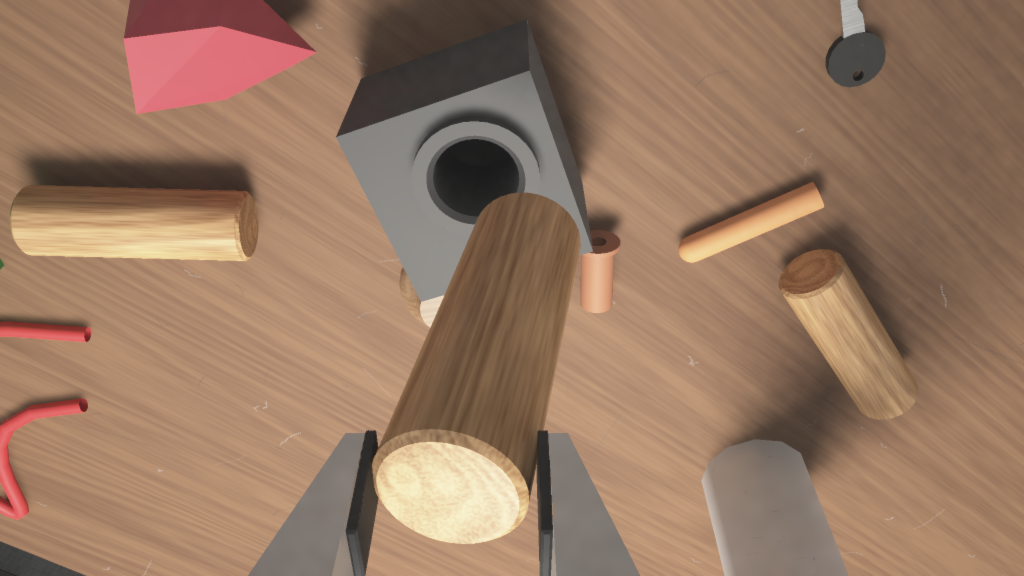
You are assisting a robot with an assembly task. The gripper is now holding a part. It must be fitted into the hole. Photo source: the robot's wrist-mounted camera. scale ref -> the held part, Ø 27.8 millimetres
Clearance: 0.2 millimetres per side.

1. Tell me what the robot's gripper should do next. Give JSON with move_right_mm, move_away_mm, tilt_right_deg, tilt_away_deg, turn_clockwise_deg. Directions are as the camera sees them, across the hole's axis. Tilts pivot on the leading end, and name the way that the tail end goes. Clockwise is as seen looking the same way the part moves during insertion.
{"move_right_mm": -15.3, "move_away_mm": 13.2, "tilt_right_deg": 10, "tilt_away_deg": 1, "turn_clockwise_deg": 0}
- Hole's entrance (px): [475, 181]
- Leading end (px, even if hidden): [527, 238]
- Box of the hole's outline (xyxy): [432, 141, 519, 219]
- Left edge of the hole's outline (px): [432, 180]
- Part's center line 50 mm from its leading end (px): [489, 359]
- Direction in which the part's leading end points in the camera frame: [0.17, -0.55, 0.81]
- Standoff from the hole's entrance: 56 mm
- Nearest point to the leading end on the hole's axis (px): [468, 278]
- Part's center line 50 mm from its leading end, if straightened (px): [531, 364]
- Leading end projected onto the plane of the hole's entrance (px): [524, 145]
